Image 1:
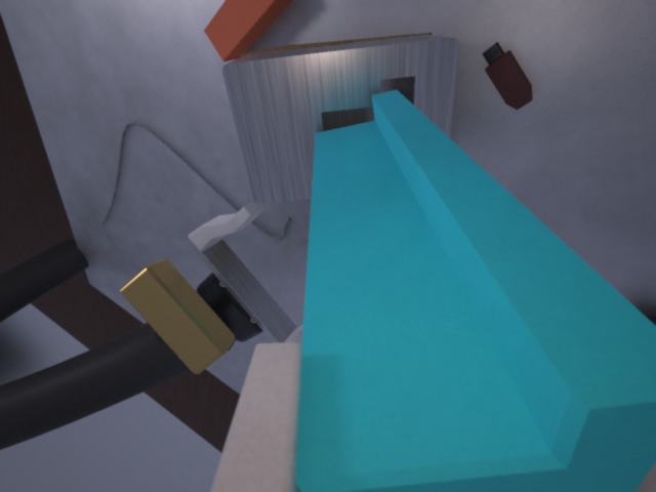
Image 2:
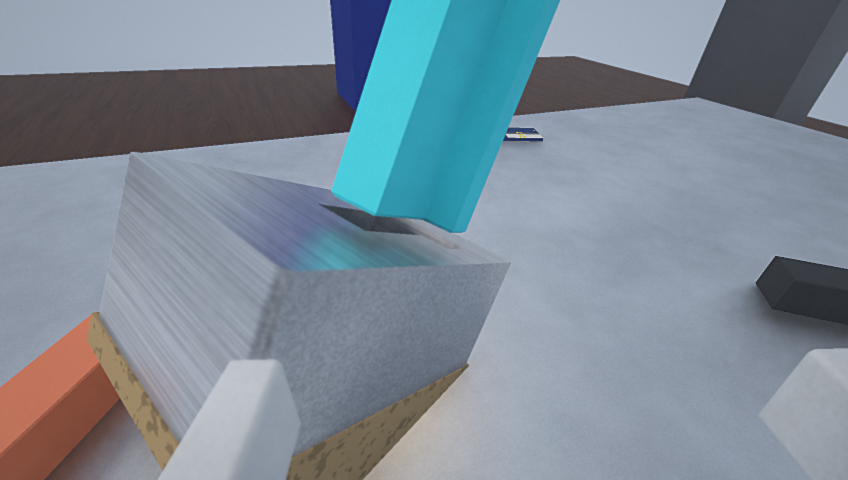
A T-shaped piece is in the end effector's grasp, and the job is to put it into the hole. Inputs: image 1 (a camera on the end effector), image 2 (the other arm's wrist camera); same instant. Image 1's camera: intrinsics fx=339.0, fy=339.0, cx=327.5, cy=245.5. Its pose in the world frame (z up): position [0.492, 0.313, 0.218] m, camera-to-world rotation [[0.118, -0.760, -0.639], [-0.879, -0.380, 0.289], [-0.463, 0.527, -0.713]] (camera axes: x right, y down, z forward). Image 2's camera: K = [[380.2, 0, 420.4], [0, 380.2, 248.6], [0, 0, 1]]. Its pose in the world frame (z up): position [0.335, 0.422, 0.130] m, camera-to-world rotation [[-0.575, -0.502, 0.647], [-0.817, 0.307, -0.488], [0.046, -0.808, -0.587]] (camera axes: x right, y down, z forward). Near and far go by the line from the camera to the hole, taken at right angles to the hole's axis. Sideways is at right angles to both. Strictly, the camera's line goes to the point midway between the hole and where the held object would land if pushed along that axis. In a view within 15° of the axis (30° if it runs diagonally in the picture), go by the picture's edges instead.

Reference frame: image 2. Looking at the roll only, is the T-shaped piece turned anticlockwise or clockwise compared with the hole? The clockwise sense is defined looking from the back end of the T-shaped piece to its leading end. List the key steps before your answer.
Across its leading end, its midline runs from [348, 190] to [437, 232]
Matched to the hole, that would run from [351, 190] to [434, 232]
So it's rolled about 6° anticlockwise
=> anticlockwise

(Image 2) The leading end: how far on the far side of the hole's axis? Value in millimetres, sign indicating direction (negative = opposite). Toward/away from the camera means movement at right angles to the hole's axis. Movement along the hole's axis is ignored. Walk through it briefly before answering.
Image 2: leading end at [389, 210], hole at [386, 222]
Image 1: leading end at [359, 141], hole at [368, 130]
Let g be the gap along the axis, d the offset away from image 2's camera, and s the offset to the right in image 2
s ≈ -0.4 mm
In image 2 it looks 4.0 mm out along the axis: 0.98 g + 0.18 d = 4.0
In image 1 it looks -5.9 mm across the axis (right is positive): 0.96 d + 0.3 s = -5.9
Solving: g = 5.2 mm, d = -6.0 mm
=> -6.0

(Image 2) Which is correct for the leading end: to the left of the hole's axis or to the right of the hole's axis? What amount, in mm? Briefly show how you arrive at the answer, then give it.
Leading end at [389, 210], hole at [386, 222]
Gap along the axis ≈ 5.2 mm
Pushed straight in, it lands at [384, 224]
Its miss has a component of 1.2 px to the left
Scale that way ≈ 3.0 px/mm
Offset = 1.2 / 3.0 = 0.4 mm
=> 0.4 mm left
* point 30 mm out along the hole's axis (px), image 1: [376, 149]
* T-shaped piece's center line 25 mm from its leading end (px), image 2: [416, 134]
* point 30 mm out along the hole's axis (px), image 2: [417, 136]
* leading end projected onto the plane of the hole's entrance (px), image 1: [358, 138]

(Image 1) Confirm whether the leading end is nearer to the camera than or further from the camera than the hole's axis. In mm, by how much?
1.7 mm further

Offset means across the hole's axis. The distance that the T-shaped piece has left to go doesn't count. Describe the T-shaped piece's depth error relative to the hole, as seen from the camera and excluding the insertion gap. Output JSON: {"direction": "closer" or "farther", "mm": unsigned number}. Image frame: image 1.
{"direction": "farther", "mm": 1.7}
